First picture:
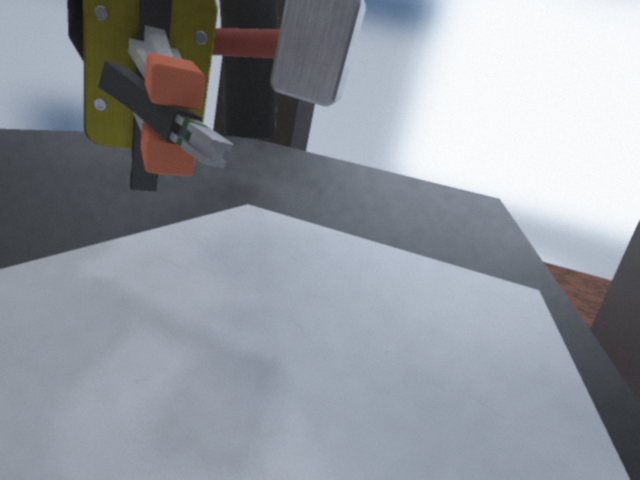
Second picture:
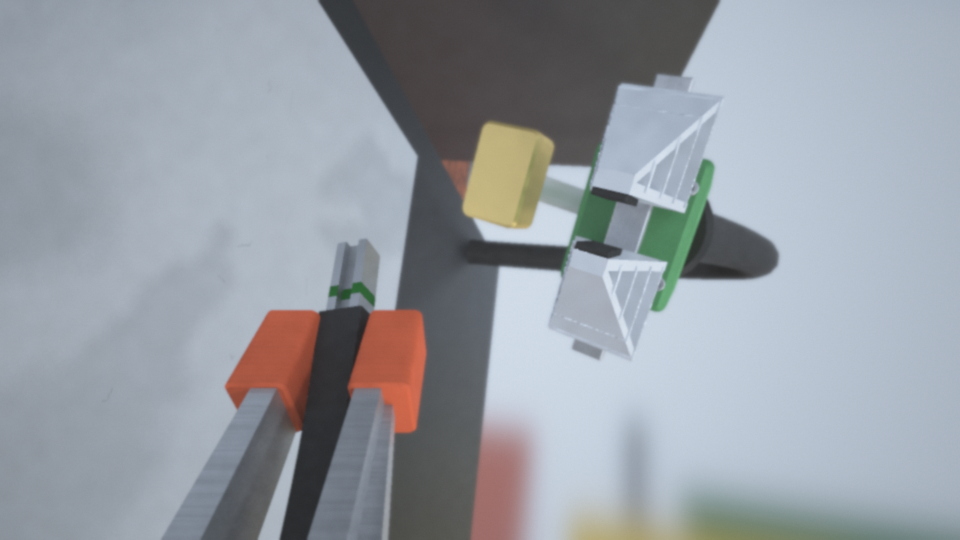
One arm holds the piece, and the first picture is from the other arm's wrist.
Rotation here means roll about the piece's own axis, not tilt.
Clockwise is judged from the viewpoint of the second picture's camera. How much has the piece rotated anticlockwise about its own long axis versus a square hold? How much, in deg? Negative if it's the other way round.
+13
